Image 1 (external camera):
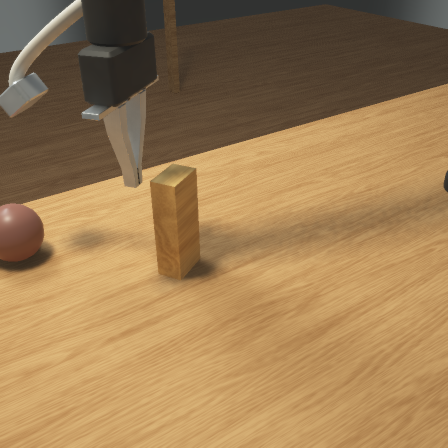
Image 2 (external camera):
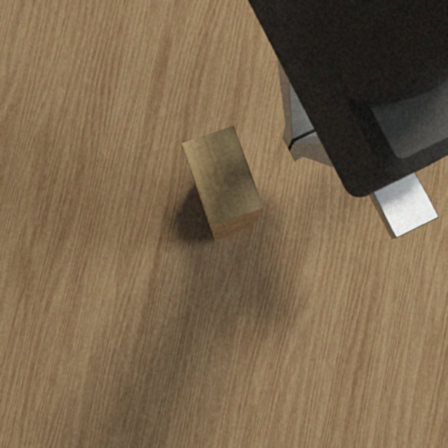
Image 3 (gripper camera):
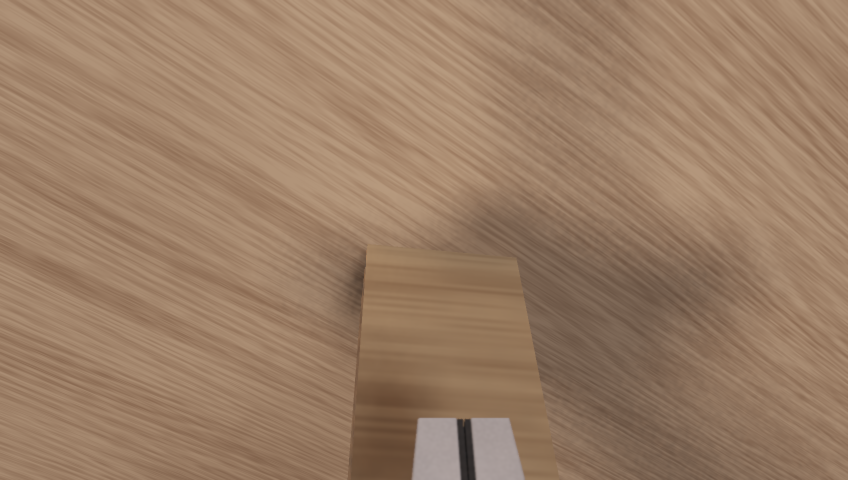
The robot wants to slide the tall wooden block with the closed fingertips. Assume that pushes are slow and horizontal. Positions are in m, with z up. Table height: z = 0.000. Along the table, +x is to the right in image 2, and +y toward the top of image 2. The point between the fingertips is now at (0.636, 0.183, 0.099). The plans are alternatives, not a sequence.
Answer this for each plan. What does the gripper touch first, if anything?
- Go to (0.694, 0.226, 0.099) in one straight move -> Nothing
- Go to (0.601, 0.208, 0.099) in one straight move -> Nothing
